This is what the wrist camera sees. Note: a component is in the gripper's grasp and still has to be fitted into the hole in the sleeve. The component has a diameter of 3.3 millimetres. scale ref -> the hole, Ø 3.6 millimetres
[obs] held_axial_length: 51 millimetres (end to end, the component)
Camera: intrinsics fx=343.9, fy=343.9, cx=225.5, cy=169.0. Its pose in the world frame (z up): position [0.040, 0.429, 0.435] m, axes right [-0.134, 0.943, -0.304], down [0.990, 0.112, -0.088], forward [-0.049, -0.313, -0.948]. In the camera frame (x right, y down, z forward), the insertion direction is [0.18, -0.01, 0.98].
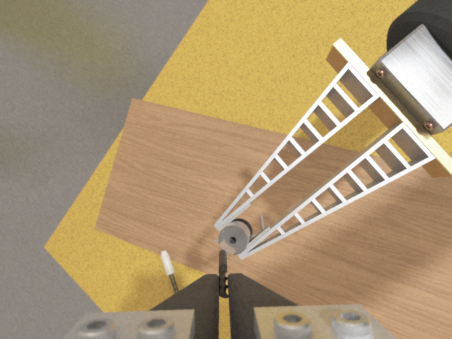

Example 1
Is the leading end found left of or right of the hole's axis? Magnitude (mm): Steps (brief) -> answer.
Leading end at x=222, y=253, hole at x=232, y=240
Gap along the axis ≈ 17.7 mm
Pushed straight in, it lands at x=229, y=244
Its miss has a component of 3.5 px left
Scale that way ≈ 2.0 px/mm
Offset = 3.5 / 2.0 = 1.8 mm
=> Left, 1.8 mm

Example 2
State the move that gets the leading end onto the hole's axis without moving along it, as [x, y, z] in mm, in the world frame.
[-2.2, 1.5, 0.0]

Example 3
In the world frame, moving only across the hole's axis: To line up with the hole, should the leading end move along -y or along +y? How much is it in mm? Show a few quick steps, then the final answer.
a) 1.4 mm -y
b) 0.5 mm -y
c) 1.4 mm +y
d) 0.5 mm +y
Move right ≈ 1.7 mm, along [-0.12, 0.98, -0.13]
Move down in the image ≈ -2.0 mm, along [0.99, 0.11, -0.10]
y: 1.7 × 0.98 + -2.0 × 0.11 = 1.4 mm
=> c

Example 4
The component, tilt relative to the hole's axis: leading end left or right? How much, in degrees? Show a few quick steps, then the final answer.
Leading end at x=222, y=253
50 mm back along its center line: x=223, y=294
If it were straight, that would be at x=191, y=295
The difference has a component of 31.4 px right
At about 3.27 px/mm, that's 31.4 / 3.27 = 9.6 mm
Its tail end leans asin(9.6 / 50) = 11° that way, so its leading end points left
=> Left, 11°

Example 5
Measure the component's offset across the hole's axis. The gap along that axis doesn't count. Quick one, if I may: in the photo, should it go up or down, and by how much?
Up, 2.0 mm

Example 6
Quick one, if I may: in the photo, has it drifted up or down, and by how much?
Down, 2.0 mm

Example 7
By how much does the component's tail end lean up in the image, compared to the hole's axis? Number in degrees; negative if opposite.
1

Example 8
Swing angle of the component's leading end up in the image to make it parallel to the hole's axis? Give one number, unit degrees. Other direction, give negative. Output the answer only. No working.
1

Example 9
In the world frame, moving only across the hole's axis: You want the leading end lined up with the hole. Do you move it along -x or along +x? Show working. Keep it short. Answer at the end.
Move right ≈ 1.7 mm, along [-0.12, 0.98, -0.13]
Move down in the image ≈ -2.0 mm, along [0.99, 0.11, -0.10]
x: 1.7 × -0.12 + -2.0 × 0.99 = -2.2 mm
=> -x

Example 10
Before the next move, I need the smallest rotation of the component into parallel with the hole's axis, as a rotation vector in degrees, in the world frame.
[11, 2, -1]

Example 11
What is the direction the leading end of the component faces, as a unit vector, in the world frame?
[-0.05, -0.33, -0.94]
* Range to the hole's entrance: 17.3 cm
